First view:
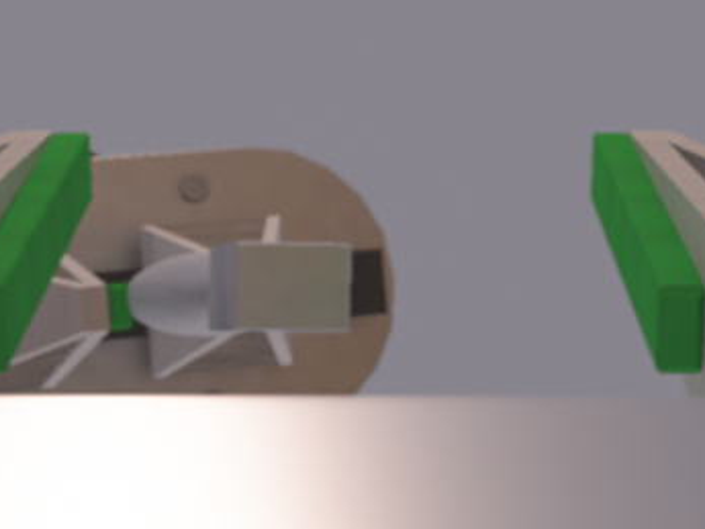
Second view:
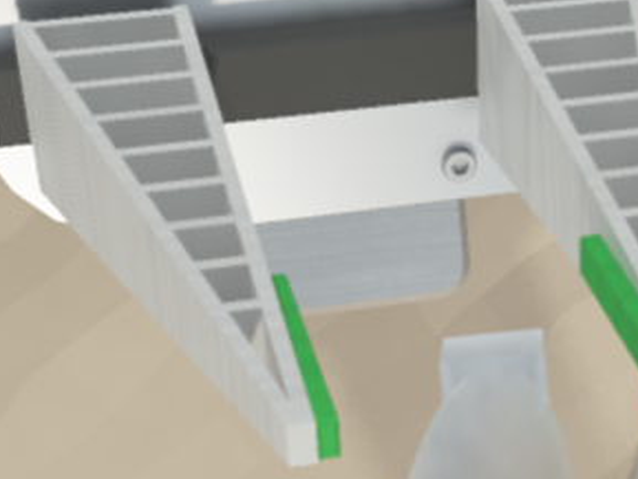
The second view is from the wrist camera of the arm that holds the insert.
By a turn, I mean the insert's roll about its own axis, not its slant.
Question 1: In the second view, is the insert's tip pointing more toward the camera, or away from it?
Away
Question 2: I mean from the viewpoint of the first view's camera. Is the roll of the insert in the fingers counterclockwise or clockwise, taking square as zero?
Clockwise
